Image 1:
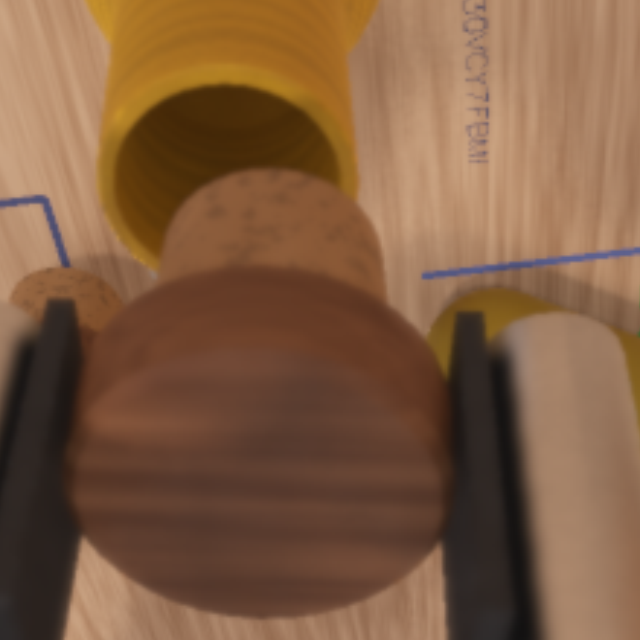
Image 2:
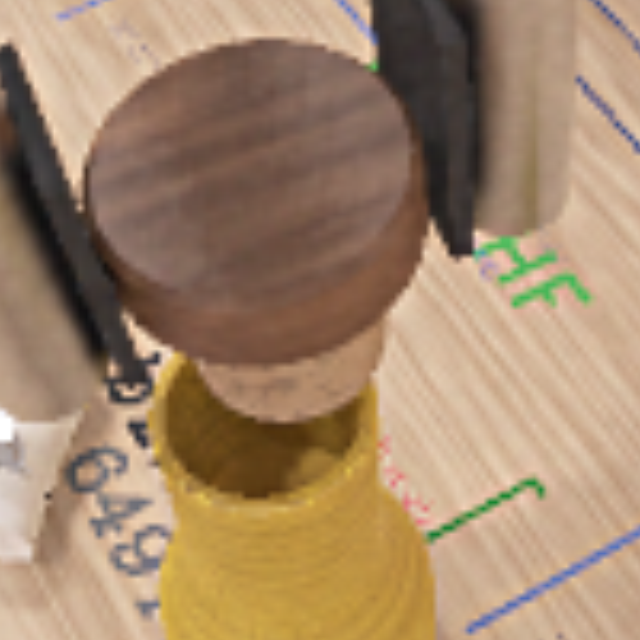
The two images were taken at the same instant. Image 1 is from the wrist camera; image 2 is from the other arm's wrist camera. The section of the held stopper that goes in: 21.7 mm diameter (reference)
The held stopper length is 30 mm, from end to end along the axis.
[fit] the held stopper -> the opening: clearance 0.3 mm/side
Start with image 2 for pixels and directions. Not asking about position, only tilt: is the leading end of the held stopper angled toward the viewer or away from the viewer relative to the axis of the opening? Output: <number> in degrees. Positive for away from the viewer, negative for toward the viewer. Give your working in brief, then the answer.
If it were straight, the held stopper would be seen about 33° from end-on
It's seen about 32° from end-on
Its back end leans 33 - 32 = 1° toward the viewer, so its leading end points away from the viewer
Final answer: 1
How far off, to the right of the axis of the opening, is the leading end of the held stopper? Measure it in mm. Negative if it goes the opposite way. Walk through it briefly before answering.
Leading end at (289, 335), opening at (262, 407)
Gap along the axis ≈ 12.1 mm
Pushed straight in, it lands at (297, 393)
Its miss has a component of 37.4 px to the right
Scale that way ≈ 9.05 px/mm
Offset = 37.4 / 9.05 = 4.1 mm
Final answer: 4.1
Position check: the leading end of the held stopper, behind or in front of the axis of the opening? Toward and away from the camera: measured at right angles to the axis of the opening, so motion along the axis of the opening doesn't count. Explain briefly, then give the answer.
Image 2: leading end at (289, 335), opening at (262, 407)
Image 1: leading end at (273, 264), opening at (228, 189)
Let g be the gap along the axis, d the offset away from image 2's camera, and s the offset to the right in image 2
s ≈ 4.1 mm
In image 2 it looks 6.9 mm out along the axis: 0.5 g + 0.86 d - 0.02 s = 6.9
In image 1 it looks 6.5 mm out along the axis: 0.56 g - 0.82 d + 0.15 s = 6.5
Solving: g = 12.1 mm, d = 1.1 mm
Final answer: behind
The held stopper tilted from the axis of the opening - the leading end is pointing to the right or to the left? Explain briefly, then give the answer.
Leading end at (289, 335)
30 mm back along its center line: (248, 160)
If it were straight, that would be at (264, 152)
The difference has a component of 17.2 px to the left
At about 11.48 px/mm, that's 17.2 / 11.48 = 1.5 mm
Its back end leans asin(1.5 / 30) = 3° that way, so its leading end points to the right
Final answer: right
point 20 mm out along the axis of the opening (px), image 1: (226, 321)
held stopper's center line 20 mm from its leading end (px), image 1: (264, 416)
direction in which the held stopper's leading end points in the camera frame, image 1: [0.01, -0.78, 0.63]
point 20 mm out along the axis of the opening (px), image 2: (243, 308)
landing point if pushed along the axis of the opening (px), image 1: (271, 188)
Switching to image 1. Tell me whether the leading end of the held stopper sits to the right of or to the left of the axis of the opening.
right
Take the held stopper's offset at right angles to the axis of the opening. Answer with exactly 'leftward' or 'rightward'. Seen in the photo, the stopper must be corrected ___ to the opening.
leftward
